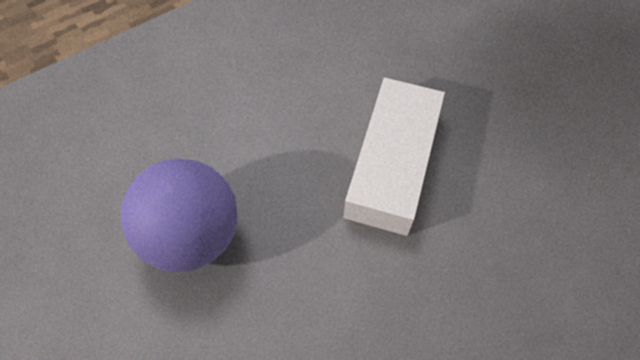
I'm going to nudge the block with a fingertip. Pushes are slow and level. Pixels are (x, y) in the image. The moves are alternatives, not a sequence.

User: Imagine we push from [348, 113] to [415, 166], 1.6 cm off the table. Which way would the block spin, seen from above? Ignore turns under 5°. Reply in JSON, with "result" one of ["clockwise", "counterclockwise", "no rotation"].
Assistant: {"result": "clockwise"}

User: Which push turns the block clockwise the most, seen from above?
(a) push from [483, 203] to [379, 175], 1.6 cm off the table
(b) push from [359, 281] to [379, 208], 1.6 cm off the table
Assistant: (a)

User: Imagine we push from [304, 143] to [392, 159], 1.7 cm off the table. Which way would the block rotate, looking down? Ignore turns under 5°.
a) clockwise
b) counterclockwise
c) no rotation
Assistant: b
